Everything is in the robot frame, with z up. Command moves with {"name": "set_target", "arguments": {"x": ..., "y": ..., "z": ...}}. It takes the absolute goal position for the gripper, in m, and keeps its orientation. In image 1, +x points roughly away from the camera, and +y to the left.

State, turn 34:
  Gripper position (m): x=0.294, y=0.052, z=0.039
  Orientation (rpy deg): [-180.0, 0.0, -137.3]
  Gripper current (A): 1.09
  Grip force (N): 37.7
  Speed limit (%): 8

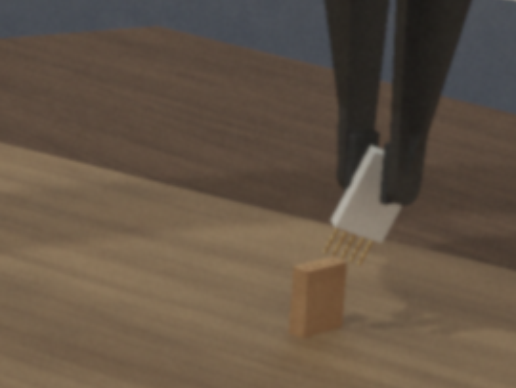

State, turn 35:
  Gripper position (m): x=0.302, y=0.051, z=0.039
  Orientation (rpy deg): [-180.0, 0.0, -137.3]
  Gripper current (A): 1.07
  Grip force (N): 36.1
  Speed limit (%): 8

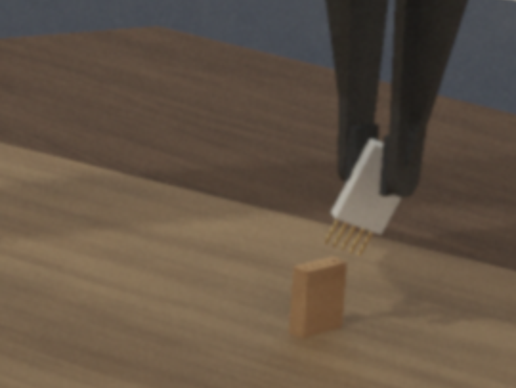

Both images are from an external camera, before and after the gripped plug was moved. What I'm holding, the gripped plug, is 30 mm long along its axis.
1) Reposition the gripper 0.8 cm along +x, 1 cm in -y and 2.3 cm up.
{"name": "set_target", "arguments": {"x": 0.310, "y": 0.041, "z": 0.062}}
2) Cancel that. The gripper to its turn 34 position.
{"name": "set_target", "arguments": {"x": 0.294, "y": 0.052, "z": 0.039}}
